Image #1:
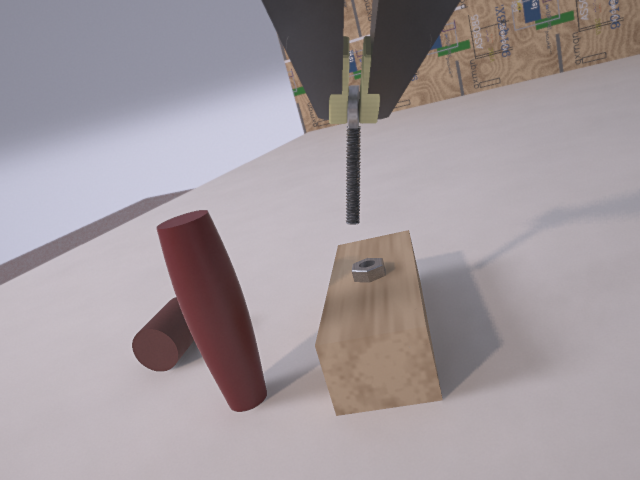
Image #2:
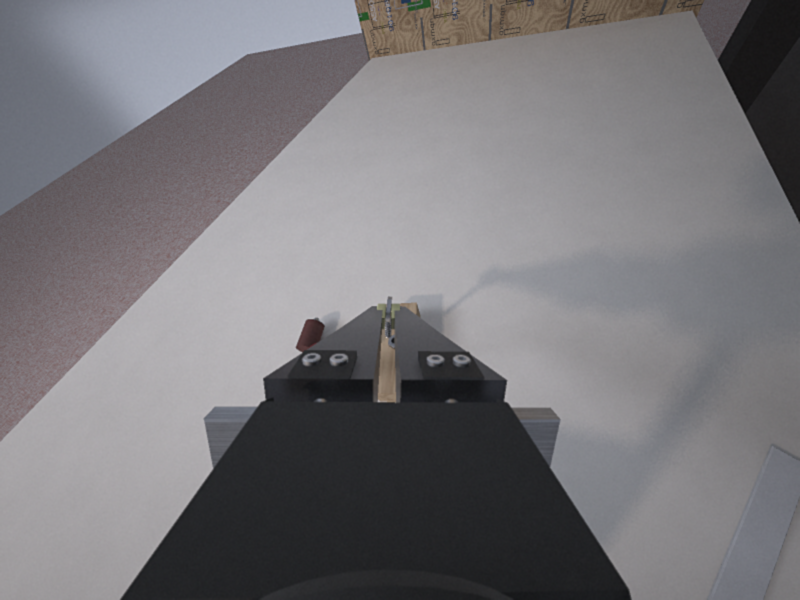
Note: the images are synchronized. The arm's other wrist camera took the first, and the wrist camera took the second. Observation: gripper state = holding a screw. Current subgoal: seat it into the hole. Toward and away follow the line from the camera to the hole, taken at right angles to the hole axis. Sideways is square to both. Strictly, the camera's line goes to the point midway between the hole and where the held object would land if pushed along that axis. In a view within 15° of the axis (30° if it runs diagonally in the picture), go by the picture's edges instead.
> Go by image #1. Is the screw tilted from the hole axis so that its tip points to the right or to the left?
left
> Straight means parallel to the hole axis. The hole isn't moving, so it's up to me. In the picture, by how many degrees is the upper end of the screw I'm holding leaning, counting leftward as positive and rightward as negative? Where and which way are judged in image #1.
-14.3°
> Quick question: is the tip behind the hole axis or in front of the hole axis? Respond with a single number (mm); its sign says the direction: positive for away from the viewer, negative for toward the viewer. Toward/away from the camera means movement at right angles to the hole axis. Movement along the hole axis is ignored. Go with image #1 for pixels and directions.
-3.9
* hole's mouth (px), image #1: [367, 263]
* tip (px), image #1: [352, 223]
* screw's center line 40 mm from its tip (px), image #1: [353, 101]
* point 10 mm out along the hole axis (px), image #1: [360, 238]
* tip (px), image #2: [388, 335]
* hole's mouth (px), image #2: [394, 340]
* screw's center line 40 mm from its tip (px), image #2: [388, 307]
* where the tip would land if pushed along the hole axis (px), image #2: [393, 344]
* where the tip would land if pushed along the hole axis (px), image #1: [364, 268]
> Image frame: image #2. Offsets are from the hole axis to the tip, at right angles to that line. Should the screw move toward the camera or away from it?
away
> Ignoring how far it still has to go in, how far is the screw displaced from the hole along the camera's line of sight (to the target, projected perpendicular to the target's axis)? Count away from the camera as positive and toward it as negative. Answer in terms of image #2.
-3.2 mm
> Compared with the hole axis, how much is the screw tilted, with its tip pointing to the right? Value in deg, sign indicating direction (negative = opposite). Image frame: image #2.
-12.7
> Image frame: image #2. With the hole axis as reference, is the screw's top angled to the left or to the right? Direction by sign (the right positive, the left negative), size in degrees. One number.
12.7
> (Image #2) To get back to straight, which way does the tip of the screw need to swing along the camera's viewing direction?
Toward the camera
